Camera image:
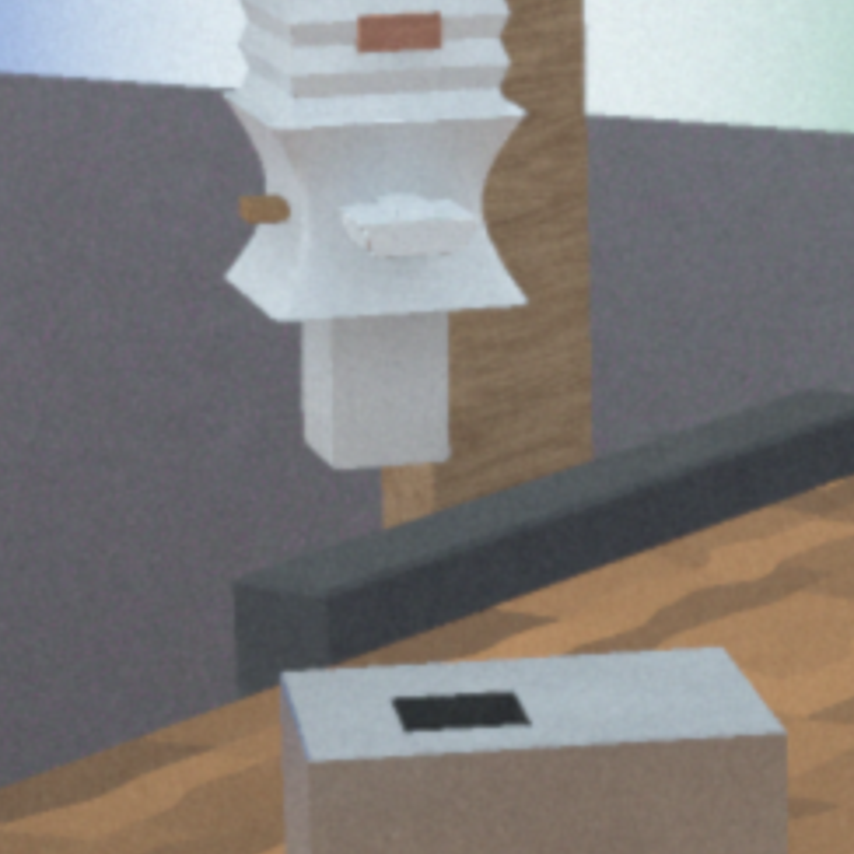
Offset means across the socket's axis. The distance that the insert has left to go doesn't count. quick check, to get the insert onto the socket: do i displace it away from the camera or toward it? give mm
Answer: toward the camera, 9.9 mm
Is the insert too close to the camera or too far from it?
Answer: Too far
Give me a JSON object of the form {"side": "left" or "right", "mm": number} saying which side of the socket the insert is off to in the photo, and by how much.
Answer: {"side": "left", "mm": 7.5}
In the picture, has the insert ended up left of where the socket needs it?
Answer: Yes
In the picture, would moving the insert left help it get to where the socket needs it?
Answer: No
